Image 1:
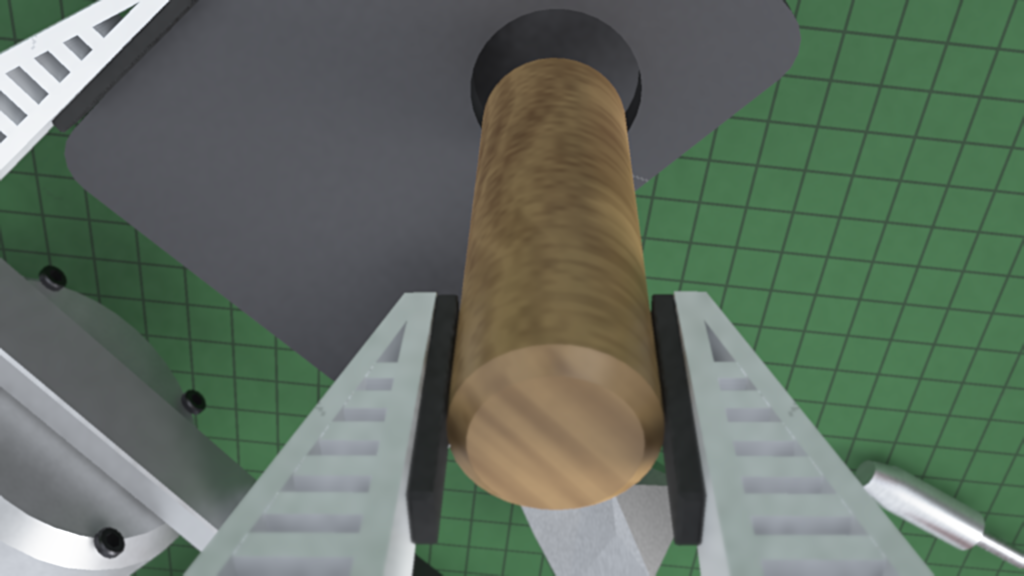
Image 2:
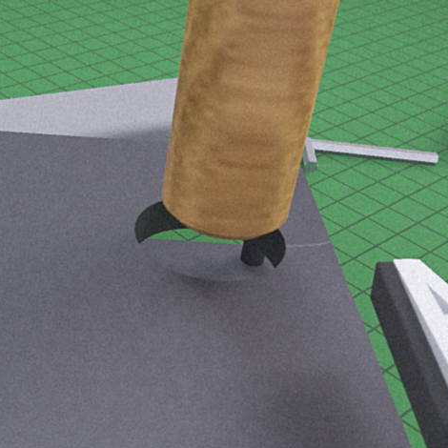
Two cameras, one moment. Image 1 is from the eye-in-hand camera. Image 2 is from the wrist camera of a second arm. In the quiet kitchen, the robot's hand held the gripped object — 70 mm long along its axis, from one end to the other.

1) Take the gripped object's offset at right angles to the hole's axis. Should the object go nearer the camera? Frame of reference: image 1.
Yes
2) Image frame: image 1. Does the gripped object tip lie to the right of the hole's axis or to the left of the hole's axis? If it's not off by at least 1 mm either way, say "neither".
neither
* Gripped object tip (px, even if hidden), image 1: [554, 119]
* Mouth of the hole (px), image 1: [555, 92]
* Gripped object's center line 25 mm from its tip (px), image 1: [554, 204]
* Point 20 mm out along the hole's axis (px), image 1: [556, 153]
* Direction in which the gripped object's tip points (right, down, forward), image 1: [0.03, -0.56, 0.83]
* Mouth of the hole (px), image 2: [209, 235]
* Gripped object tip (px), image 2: [222, 211]
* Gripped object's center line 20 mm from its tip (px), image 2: [244, 98]
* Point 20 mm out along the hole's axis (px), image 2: [229, 127]
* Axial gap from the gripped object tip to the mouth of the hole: 5.6 mm
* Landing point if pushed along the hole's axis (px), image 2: [217, 240]
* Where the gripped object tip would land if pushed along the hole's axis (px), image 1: [553, 103]
